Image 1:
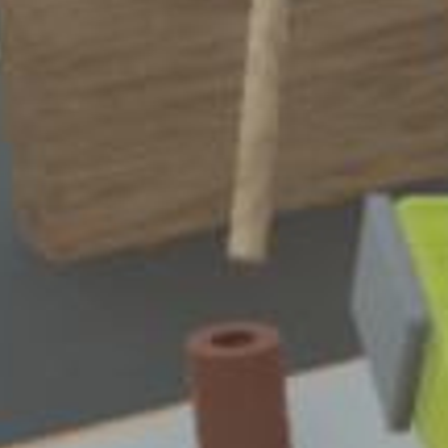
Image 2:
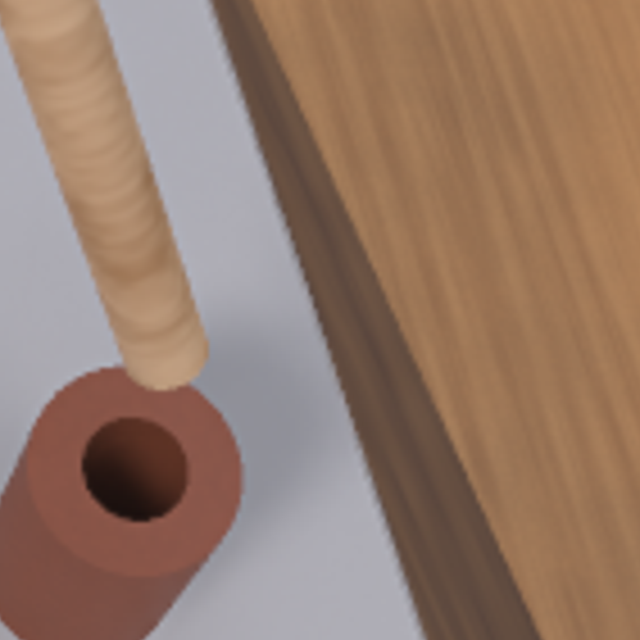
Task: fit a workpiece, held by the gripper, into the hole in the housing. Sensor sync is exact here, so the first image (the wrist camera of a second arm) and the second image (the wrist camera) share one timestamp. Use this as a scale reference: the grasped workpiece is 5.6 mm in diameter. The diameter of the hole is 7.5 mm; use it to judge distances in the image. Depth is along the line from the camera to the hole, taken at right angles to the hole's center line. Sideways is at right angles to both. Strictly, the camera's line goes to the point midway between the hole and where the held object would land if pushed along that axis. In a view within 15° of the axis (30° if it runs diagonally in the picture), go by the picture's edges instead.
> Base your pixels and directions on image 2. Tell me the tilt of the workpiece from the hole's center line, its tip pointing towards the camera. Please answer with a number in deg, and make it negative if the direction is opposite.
3
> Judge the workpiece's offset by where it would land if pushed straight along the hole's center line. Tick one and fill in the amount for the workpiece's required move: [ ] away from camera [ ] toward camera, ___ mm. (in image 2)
Toward camera, 3 mm
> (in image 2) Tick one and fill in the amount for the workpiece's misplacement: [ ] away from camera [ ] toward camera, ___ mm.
Away from camera, 3 mm
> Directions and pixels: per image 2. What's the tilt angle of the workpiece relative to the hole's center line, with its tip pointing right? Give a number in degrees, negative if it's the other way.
28
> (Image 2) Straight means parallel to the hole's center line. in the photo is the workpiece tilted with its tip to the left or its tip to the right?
right
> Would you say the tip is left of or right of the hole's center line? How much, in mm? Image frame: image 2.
Left, 2 mm
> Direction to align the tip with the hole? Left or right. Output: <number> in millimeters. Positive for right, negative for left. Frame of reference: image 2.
2
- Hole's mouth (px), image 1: [233, 339]
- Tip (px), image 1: [247, 259]
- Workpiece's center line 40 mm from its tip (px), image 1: [269, 11]
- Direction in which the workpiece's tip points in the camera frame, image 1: [-0.12, 0.98, -0.18]
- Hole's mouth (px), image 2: [135, 469]
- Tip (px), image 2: [166, 354]
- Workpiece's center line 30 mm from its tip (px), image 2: [57, 37]
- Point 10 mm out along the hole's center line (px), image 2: [165, 419]
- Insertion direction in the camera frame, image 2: [-0.12, 0.46, 0.88]
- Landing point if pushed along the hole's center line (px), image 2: [129, 419]
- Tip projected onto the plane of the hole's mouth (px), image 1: [254, 334]
